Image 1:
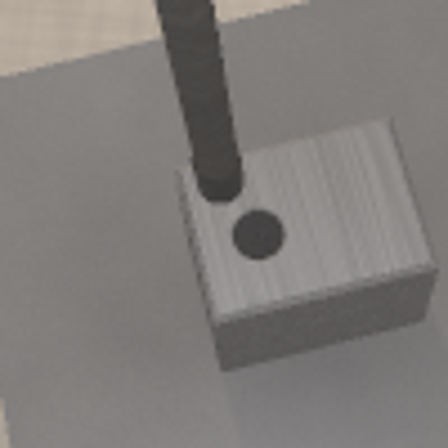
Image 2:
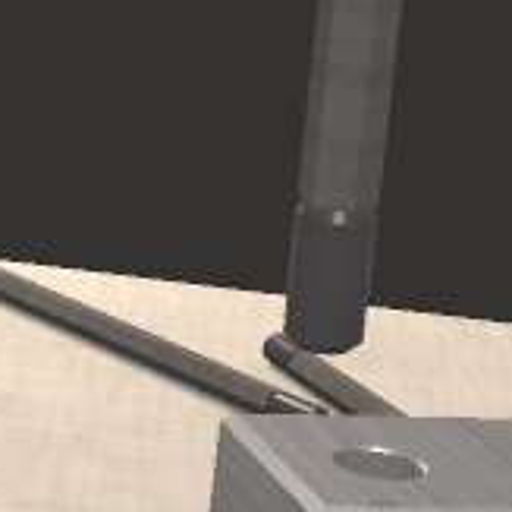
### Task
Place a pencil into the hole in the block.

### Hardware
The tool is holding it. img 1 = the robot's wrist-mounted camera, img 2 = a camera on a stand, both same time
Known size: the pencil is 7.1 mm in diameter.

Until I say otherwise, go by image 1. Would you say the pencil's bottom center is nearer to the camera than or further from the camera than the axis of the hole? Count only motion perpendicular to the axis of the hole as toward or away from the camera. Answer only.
further
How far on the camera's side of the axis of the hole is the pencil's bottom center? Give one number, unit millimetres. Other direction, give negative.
-5.8
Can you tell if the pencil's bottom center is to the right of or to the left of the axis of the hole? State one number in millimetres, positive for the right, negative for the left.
-4.9
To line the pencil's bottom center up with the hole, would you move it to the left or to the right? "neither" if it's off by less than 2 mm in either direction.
right
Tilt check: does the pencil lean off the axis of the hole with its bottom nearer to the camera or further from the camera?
further
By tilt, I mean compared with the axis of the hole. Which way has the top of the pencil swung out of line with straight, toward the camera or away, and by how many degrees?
Toward the camera, 2.5°
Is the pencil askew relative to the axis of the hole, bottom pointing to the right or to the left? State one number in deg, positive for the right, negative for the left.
1.3
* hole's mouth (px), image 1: (258, 234)
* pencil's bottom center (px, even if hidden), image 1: (220, 182)
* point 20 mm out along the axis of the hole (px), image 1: (256, 193)
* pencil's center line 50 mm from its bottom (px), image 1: (197, 71)
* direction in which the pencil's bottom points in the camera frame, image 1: [0.09, 0.41, 0.91]
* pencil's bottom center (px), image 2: (322, 345)
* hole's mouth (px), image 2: (379, 462)
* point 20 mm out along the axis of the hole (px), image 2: (408, 238)
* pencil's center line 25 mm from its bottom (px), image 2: (352, 68)
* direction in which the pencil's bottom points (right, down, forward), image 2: [-0.08, 0.98, 0.20]
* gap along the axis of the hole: 8.4 mm
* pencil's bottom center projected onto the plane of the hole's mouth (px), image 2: (310, 436)
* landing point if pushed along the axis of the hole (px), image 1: (222, 200)
